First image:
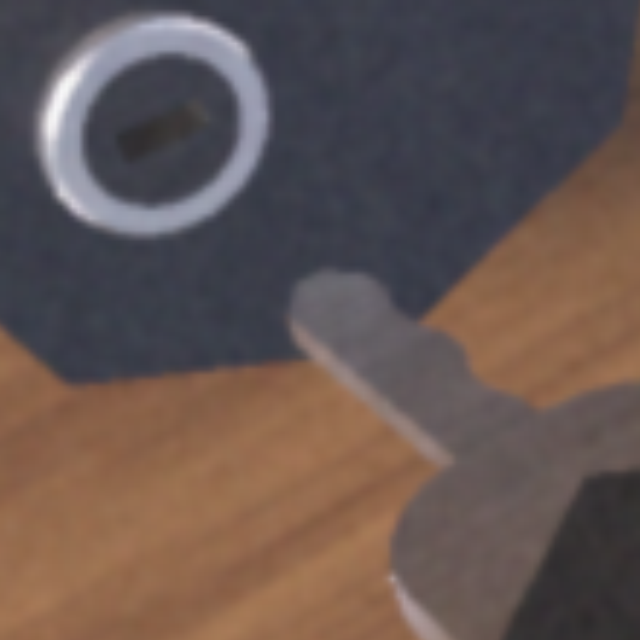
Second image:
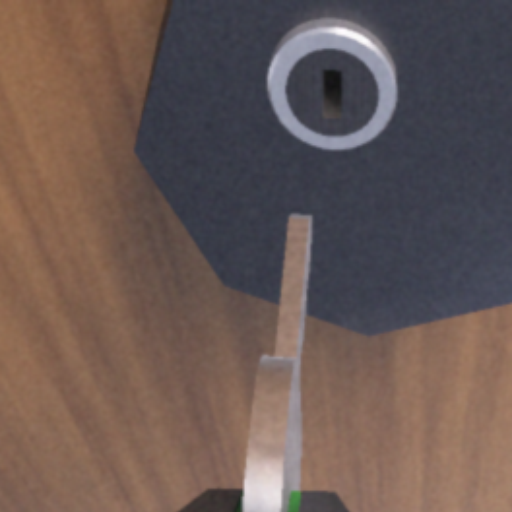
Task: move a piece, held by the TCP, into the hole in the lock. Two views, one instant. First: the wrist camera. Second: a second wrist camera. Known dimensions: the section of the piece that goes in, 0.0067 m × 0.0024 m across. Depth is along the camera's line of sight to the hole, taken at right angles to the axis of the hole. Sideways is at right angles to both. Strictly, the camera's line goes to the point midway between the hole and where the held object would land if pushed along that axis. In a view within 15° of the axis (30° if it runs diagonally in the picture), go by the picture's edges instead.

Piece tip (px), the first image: [313, 290]
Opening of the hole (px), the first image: [162, 131]
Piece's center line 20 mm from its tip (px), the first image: [461, 413]
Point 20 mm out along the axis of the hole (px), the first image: [273, 235]
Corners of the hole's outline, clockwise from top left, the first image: [114, 135], [199, 97], [209, 127], [125, 164]
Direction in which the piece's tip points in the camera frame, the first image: [-0.63, -0.40, 0.66]
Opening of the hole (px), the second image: [332, 94]
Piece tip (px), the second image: [301, 221]
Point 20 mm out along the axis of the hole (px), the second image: [326, 196]
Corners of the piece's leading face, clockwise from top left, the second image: [291, 214], [311, 215], [311, 228], [292, 226]
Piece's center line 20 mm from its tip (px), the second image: [289, 351]
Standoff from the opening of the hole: 24.3 mm
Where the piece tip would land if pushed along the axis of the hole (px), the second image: [311, 95]
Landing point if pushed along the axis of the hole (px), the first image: [177, 160]

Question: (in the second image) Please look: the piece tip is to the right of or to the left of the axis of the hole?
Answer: Left

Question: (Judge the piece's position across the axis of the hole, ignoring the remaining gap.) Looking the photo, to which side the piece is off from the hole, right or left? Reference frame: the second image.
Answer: Left

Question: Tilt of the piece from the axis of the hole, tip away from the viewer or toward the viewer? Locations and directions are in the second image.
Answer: Toward

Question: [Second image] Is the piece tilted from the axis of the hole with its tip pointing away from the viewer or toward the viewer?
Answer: Toward
